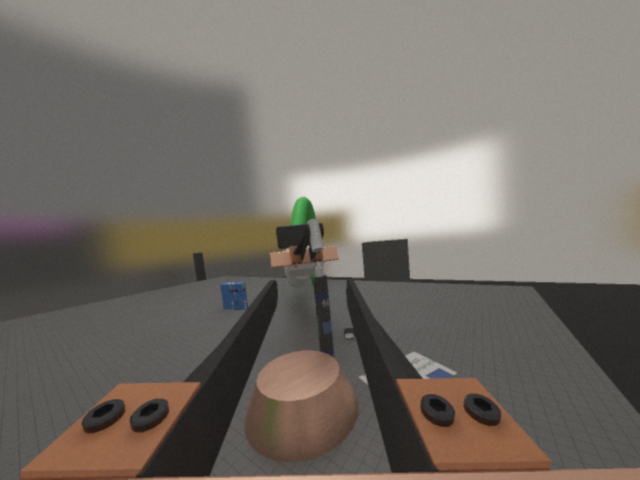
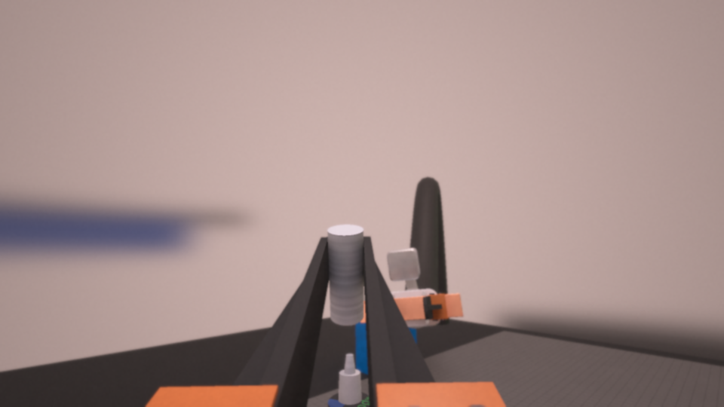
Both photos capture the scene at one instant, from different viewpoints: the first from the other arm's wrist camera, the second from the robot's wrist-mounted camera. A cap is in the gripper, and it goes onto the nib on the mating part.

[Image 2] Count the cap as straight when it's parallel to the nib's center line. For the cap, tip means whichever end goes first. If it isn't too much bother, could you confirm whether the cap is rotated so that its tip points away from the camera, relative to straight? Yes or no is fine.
Yes
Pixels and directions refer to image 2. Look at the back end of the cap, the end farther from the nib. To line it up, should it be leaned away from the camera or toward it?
Away
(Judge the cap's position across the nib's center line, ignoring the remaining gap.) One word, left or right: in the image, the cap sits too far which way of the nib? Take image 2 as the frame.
left
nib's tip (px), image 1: (318, 262)
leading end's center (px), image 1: (318, 249)
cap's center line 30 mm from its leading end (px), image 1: (313, 226)
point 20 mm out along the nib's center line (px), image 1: (316, 245)
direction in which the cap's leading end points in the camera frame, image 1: [0.18, 0.94, -0.28]
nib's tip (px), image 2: (349, 354)
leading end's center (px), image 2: (347, 316)
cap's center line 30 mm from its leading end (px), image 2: (345, 245)
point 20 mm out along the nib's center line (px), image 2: (349, 301)
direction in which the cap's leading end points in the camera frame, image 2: [0.01, 0.98, 0.22]
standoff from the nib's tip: 14.3 mm
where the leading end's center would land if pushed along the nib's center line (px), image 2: (347, 354)
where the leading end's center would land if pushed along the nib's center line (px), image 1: (319, 262)
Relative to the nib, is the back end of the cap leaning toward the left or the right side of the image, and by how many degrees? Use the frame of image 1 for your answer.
Toward the left side, 4.8 degrees
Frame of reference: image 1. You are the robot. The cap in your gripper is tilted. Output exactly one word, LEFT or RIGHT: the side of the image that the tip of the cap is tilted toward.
RIGHT
